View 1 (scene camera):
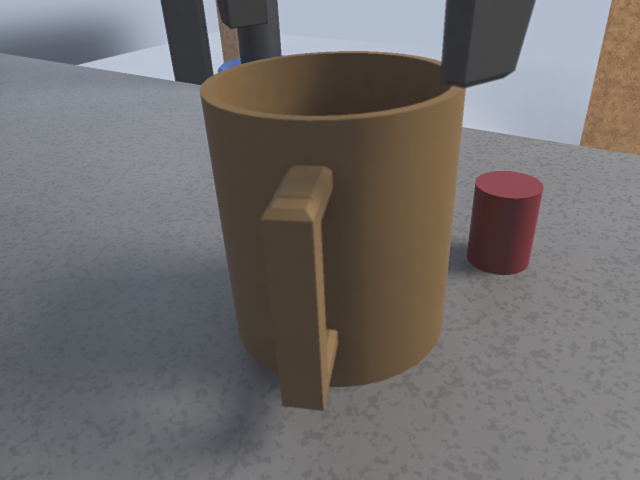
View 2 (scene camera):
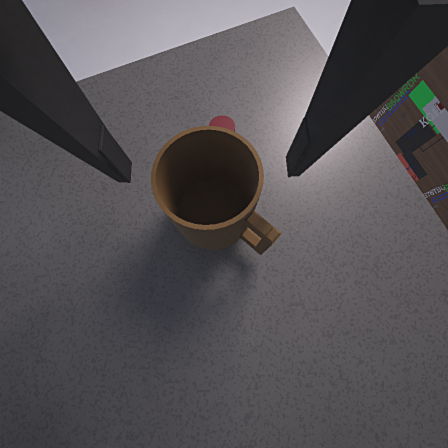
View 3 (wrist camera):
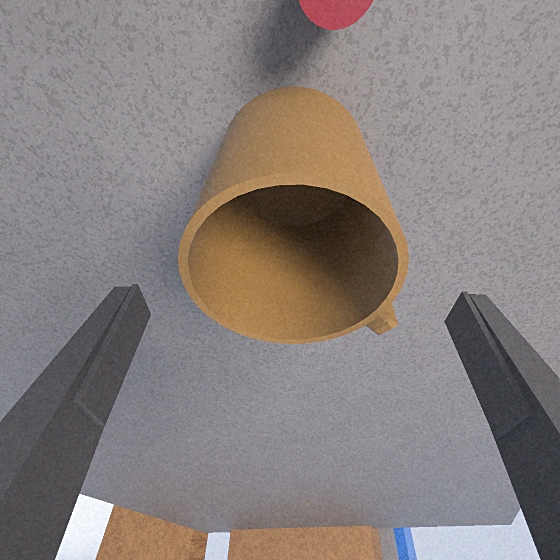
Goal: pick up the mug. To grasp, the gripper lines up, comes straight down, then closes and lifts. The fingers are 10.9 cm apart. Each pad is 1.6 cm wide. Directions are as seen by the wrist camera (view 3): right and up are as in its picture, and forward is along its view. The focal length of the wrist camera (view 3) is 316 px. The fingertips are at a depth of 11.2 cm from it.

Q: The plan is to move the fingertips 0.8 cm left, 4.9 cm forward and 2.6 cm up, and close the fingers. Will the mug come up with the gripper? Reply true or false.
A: true

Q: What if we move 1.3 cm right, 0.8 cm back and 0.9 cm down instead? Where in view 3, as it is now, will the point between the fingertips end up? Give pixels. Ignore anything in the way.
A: [336, 332]

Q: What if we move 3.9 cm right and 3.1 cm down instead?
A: [407, 388]

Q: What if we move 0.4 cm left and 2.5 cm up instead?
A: [285, 231]

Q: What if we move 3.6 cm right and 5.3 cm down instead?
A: [399, 451]
